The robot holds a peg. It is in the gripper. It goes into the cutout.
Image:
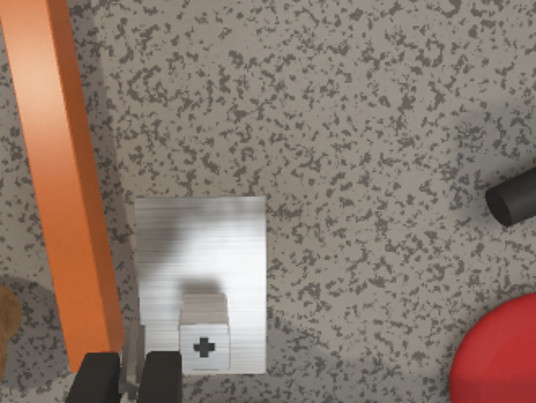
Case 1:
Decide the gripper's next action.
Swing the peg's back end 6 deg to the left and 6 deg away from the viewer, pivoting on its tip. Move the peg 26.9 mm to the right and 3.1 mm away from the viewer. Then slide it straight in.

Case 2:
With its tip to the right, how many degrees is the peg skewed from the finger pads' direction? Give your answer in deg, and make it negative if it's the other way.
-7

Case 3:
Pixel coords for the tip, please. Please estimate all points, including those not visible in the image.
(135, 328)

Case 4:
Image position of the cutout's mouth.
(204, 347)

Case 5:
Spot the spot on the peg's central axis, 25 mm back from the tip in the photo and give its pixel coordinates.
(134, 353)

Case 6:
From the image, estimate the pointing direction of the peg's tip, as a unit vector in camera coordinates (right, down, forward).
[-0.11, -0.13, 0.98]

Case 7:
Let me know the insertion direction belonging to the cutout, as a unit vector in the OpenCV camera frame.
[0.00, -0.21, 0.98]

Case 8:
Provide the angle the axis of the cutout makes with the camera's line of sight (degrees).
26

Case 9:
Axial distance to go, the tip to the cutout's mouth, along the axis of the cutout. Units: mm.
0.7 mm

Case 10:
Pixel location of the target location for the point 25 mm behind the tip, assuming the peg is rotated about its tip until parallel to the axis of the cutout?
(125, 359)

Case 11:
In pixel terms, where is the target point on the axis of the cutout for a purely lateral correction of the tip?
(204, 348)

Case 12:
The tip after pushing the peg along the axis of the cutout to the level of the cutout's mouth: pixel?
(136, 328)
